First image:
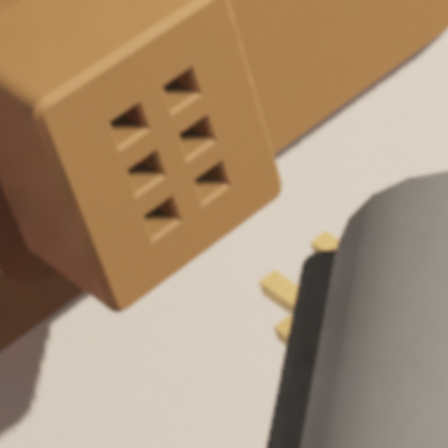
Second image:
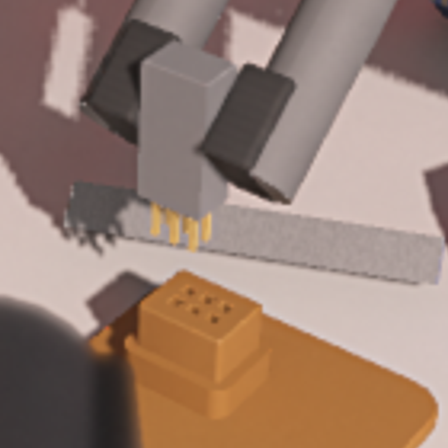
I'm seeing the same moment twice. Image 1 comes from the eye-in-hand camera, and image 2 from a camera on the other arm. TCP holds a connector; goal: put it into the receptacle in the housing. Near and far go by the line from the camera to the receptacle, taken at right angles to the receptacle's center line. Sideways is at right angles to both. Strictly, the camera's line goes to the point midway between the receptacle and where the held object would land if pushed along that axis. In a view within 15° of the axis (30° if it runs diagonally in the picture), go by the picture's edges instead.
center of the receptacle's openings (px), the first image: [171, 156]
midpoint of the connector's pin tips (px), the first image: [308, 307]
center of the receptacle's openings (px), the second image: [200, 303]
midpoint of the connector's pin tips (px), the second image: [180, 236]
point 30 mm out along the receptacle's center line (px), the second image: [209, 142]
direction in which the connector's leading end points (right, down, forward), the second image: [-0.04, 0.80, 0.60]
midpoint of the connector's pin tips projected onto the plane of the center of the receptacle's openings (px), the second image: [177, 290]
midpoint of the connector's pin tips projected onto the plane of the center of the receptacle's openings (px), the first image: [185, 222]
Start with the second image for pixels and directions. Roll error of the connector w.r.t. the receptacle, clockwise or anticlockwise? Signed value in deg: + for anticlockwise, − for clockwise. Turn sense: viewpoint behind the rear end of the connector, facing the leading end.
0
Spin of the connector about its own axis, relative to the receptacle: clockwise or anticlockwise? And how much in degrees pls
0 degrees
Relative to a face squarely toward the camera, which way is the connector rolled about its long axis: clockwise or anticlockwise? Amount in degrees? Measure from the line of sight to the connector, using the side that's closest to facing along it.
33 degrees clockwise
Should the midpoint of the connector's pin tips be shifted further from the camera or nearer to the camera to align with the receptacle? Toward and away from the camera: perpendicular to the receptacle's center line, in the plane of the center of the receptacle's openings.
nearer
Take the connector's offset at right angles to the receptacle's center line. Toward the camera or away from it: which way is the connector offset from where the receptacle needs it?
Away
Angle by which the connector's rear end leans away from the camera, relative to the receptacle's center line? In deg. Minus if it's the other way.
0
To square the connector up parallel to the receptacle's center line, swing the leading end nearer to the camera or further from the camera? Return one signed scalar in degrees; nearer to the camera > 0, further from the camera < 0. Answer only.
0
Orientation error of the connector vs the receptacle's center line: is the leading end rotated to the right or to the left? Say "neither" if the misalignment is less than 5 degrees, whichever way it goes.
neither
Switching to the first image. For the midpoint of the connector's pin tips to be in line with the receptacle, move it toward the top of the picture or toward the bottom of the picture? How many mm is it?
2.6 mm up
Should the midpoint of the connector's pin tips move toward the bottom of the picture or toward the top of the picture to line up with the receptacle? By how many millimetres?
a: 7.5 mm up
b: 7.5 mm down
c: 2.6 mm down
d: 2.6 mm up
d
